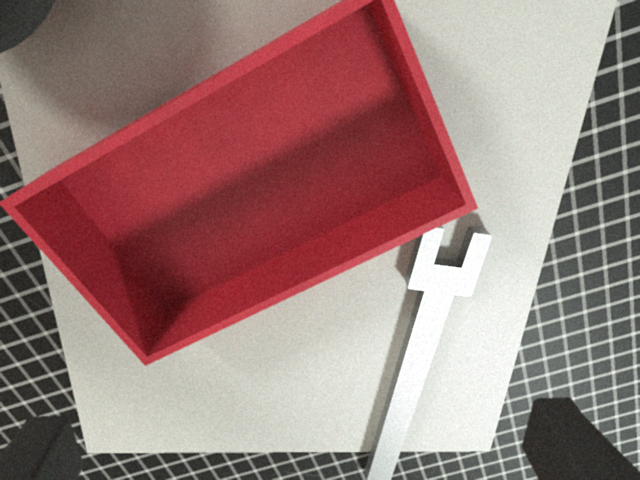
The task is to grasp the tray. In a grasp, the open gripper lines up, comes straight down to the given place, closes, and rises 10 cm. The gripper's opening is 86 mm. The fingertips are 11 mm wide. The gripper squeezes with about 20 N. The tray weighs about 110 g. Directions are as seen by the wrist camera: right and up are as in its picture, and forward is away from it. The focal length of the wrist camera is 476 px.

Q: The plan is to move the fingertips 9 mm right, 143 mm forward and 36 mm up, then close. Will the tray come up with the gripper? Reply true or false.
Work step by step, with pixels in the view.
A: Open fingertips: [245, 243] and [419, 239]
Their height above the table: 12 mm
Way in: clear.
The fingers overlap it by 29 mm from their tips.
Width at the pads: 32 mm
Once gripped, the pads press on it head-on.
Weight: about 110 g
Center of mass: [250, 183], 50 mm horizontally from the middle of where it's gripped
The pads can hold that.
Answer: true

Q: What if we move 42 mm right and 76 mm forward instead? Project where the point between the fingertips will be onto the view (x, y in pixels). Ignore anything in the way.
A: [430, 344]

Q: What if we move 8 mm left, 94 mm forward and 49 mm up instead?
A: [293, 209]

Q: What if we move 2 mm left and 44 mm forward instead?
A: [302, 369]
